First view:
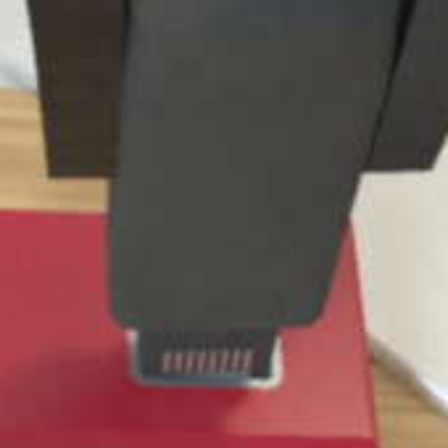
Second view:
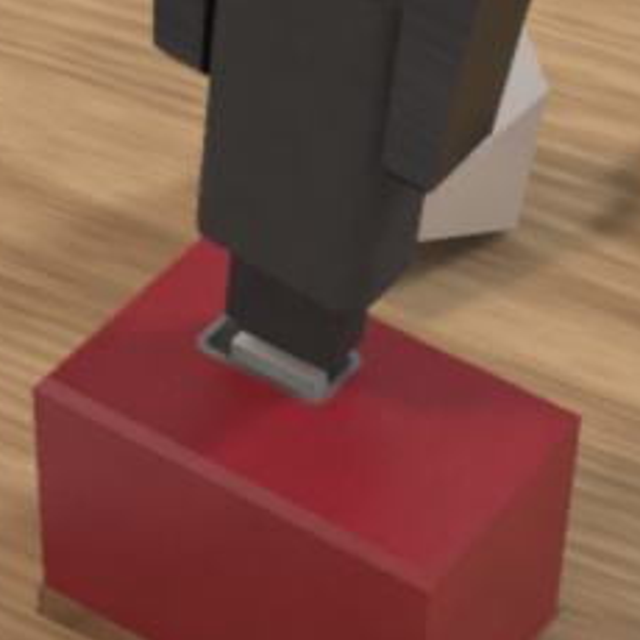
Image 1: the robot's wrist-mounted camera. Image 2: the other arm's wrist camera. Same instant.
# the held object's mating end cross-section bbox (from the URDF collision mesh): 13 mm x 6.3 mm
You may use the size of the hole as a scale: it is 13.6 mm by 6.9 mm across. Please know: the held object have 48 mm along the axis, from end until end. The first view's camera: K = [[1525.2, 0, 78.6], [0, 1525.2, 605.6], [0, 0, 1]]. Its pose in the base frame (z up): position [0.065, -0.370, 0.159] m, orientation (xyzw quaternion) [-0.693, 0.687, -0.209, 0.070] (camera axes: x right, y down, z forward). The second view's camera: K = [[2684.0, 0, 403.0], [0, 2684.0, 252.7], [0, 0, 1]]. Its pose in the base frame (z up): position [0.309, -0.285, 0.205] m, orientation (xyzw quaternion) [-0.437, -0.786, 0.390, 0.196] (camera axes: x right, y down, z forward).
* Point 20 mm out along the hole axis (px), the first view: (243, 227)
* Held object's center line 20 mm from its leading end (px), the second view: (313, 179)
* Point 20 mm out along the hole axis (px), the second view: (282, 197)

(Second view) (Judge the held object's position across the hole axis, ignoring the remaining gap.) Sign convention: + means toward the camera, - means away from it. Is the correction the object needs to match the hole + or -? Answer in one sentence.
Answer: The correction is +.

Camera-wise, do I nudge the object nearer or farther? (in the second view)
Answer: nearer

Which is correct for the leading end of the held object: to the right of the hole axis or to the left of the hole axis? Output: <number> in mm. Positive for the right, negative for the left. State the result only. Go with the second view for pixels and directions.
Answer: 1.3

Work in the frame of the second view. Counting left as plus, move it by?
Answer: 1.3 mm
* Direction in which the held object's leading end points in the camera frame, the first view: [-0.01, 0.39, 0.92]
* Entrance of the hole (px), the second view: (278, 351)
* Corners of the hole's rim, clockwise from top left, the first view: (136, 318), (268, 321), (273, 380), (139, 377)
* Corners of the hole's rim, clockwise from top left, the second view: (202, 343), (243, 305), (355, 359), (315, 399)
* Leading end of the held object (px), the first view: (202, 345)

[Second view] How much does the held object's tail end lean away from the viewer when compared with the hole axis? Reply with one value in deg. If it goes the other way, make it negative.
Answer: -3
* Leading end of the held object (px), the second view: (293, 327)
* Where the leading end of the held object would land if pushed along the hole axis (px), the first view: (198, 360)
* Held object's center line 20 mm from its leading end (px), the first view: (222, 220)

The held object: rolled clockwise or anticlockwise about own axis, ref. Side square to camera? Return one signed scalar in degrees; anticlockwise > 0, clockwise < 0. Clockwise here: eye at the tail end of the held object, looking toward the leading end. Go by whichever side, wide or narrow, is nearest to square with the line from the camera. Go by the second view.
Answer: -29

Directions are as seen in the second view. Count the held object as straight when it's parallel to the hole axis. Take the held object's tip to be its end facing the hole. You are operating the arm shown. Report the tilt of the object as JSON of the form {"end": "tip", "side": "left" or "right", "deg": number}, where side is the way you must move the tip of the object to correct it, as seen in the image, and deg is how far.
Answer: {"end": "tip", "side": "right", "deg": 4}

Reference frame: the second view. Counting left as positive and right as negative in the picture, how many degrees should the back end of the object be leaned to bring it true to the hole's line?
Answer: 4°
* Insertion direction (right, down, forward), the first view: [-0.10, 0.39, 0.92]
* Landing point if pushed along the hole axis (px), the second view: (292, 347)
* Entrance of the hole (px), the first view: (204, 349)
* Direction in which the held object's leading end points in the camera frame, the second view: [-0.12, 0.71, 0.69]
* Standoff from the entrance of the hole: 2.7 mm

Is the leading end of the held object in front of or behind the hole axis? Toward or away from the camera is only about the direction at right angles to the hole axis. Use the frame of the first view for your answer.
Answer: In front

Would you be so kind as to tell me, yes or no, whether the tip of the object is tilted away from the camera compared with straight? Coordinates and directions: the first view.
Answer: Yes

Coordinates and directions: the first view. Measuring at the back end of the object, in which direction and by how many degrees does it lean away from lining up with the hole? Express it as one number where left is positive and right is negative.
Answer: +5°

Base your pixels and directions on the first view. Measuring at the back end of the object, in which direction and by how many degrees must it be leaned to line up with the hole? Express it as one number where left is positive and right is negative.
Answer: -5°
